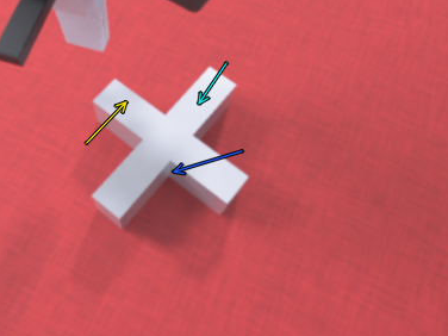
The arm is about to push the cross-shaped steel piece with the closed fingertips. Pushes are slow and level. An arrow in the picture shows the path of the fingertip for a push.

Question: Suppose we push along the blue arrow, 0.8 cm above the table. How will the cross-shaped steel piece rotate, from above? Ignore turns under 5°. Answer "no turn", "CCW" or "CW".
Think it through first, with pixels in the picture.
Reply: The push goes from [242, 151] to [174, 171].
In the picture, it goes mostly left.
The center of mass is at [166, 146].
The push's line passes below the center of mass.
Pushing left, below the center of mass, turns it clockwise.
Answer: CW
